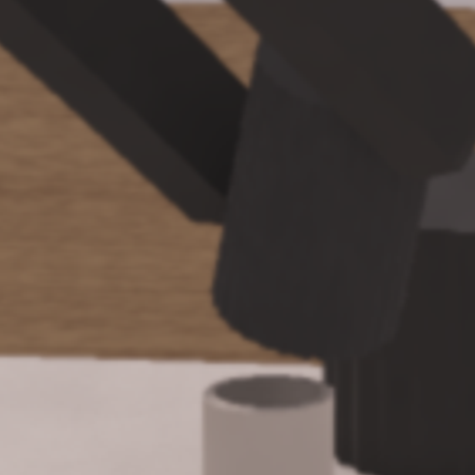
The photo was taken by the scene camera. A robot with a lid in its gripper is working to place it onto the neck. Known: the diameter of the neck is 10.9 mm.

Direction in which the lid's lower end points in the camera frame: [-0.19, 0.85, 0.50]
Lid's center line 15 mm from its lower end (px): (335, 155)
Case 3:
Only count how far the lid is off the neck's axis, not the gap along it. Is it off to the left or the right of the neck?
right
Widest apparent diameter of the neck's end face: 131 px
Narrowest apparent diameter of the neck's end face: 37 px
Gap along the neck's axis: 5.7 mm
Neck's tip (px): (267, 391)
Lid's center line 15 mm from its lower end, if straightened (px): (303, 131)
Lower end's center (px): (304, 305)
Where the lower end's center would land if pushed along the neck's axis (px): (305, 371)
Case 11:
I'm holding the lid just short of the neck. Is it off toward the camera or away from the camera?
It's off away from the camera.
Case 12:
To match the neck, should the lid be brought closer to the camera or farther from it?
Closer
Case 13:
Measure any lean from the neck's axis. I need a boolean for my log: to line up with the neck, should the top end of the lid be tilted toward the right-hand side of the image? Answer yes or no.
no
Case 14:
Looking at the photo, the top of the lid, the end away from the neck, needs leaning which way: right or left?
left
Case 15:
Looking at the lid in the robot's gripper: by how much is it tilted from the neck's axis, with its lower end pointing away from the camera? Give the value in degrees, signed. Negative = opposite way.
18.6
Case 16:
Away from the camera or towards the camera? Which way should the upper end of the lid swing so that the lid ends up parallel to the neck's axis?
Away
